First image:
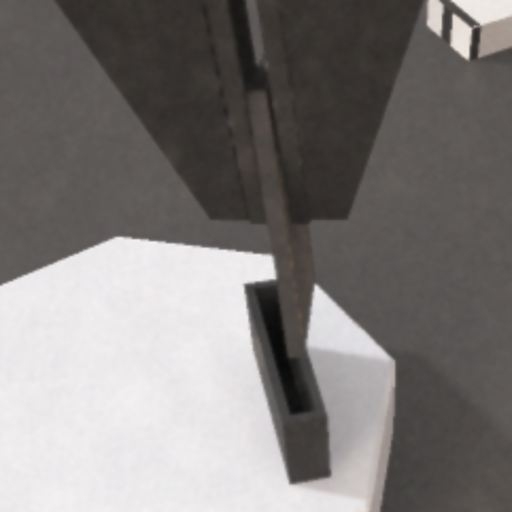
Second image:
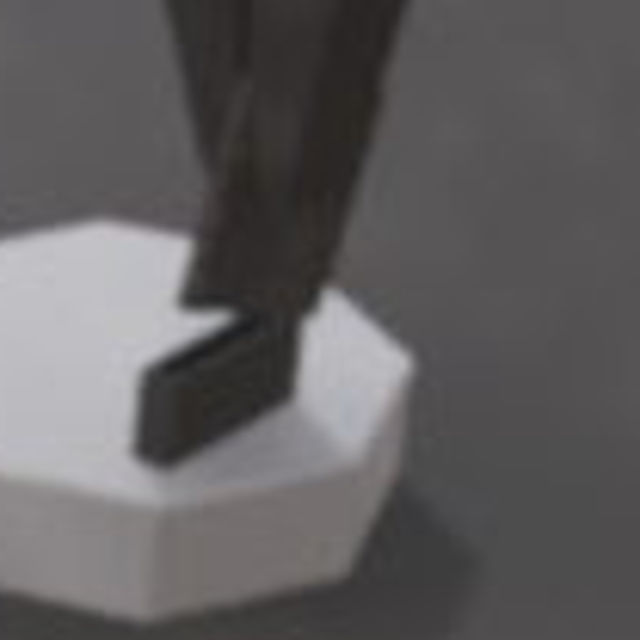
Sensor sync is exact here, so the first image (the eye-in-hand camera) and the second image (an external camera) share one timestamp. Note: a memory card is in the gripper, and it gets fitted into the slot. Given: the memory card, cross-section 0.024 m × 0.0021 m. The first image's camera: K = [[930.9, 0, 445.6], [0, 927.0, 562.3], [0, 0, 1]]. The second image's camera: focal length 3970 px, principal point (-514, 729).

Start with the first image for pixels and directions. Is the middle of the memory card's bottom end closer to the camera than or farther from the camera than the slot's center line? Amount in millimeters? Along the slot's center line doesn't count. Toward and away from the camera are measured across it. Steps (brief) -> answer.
The first image: lower end at (303, 316), slot at (283, 346)
The second image: lower end at (246, 313), slot at (224, 339)
Let g be the gap along the axis, d the offset away from the first image's camera, and s the offset to the right in the first image
s ≈ 3.1 mm
In the first image it looks 4.0 mm out along the axis: 0.7 g + 0.71 d - 0.01 s = 4.0
In the second image it looks 2.5 mm across the axis (right is positive): 0.69 d + 0.72 s = 2.5
Solving: g = 5.4 mm, d = 0.4 mm
Answer: farther, 0.4 mm
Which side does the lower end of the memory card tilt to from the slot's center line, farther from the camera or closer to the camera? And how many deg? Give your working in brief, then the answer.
If it were straight, the memory card would be seen about 46° from end-on
It's seen about 64° from end-on
Its rear end leans 64 - 46 = 18° farther from the camera, so its lower end points closer to the camera
Answer: closer, 18°
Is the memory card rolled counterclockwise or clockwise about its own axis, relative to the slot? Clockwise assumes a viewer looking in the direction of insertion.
clockwise
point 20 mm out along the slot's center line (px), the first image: (271, 231)
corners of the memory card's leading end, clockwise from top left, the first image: (301, 279), (316, 279), (305, 358), (288, 359)
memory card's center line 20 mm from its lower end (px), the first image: (282, 168)
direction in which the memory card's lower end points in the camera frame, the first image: [0.03, 0.75, 0.66]
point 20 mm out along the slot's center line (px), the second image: (239, 206)
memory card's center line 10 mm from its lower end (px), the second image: (267, 241)
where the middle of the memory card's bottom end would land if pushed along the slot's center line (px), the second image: (242, 348)
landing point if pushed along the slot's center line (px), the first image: (305, 343)
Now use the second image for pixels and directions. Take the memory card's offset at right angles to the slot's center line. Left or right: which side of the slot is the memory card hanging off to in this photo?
right
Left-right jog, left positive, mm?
2.5 mm
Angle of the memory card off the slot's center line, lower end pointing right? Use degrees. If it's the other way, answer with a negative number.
-10
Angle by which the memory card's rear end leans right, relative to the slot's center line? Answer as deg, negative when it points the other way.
+10
